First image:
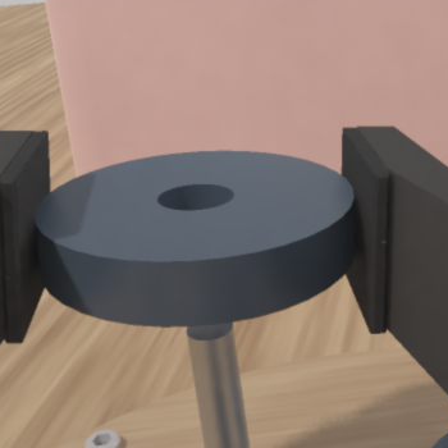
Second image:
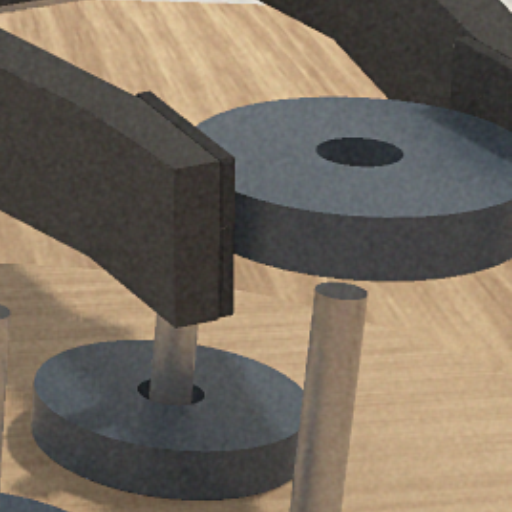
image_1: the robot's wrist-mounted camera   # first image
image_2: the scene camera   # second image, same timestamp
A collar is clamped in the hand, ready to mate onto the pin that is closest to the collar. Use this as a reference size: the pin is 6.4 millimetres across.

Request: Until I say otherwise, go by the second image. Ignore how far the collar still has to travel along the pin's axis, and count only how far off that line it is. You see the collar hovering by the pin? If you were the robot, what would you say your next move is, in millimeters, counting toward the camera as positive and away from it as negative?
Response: -0.8 mm
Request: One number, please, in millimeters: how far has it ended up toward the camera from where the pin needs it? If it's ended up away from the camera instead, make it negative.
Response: +0.8 mm
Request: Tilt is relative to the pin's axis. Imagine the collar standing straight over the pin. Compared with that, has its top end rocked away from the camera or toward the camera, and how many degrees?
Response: Toward the camera, 5 degrees.
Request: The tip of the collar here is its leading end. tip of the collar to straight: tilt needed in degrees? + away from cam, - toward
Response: -5°
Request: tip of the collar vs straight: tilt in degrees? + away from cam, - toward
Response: +5°
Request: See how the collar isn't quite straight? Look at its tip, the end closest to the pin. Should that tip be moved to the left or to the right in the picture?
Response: Left
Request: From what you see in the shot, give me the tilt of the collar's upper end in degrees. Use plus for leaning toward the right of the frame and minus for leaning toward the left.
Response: -2°
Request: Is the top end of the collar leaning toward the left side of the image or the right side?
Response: Left side
